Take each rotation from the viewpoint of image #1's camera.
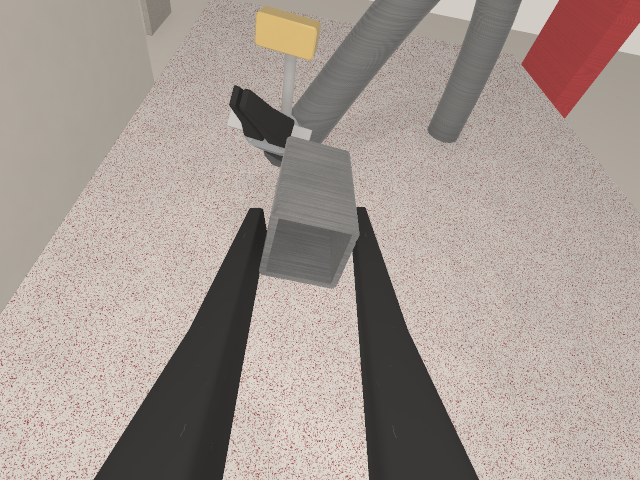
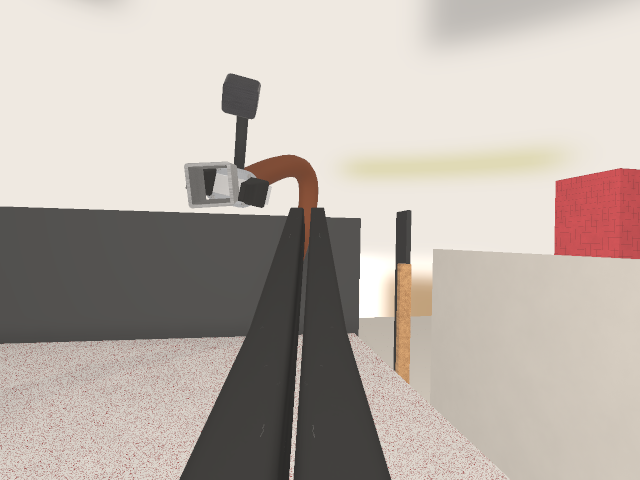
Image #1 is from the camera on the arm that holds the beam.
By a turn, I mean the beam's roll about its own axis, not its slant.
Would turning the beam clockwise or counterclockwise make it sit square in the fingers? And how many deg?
counterclockwise, 17 deg
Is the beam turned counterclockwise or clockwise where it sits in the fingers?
clockwise
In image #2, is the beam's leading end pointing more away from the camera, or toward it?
toward
